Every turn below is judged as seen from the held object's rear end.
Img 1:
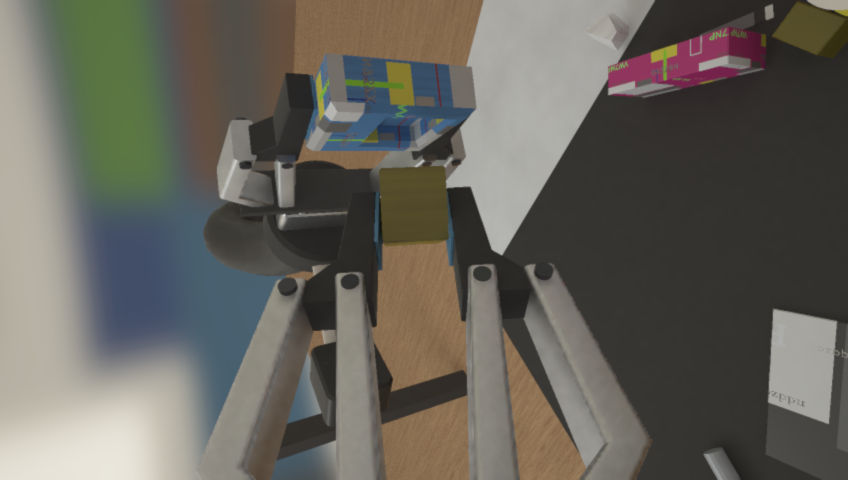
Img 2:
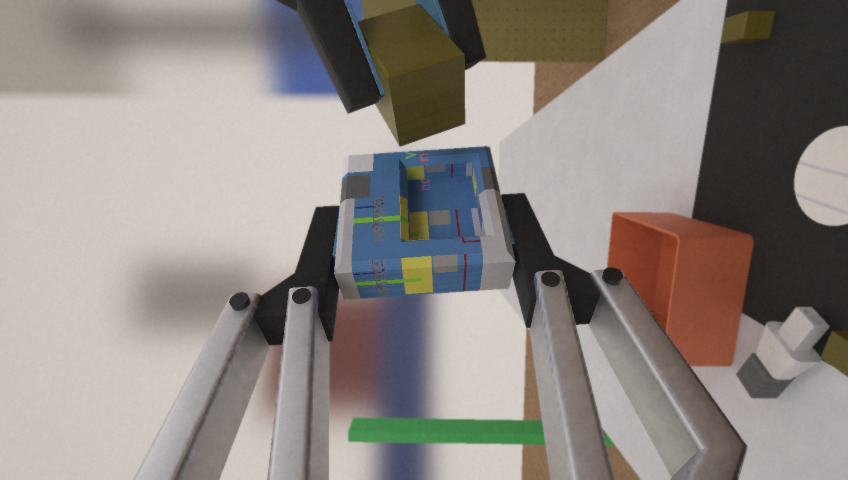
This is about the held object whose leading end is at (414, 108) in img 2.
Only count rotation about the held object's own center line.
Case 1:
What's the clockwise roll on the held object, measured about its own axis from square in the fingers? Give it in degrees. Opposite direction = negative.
3.5
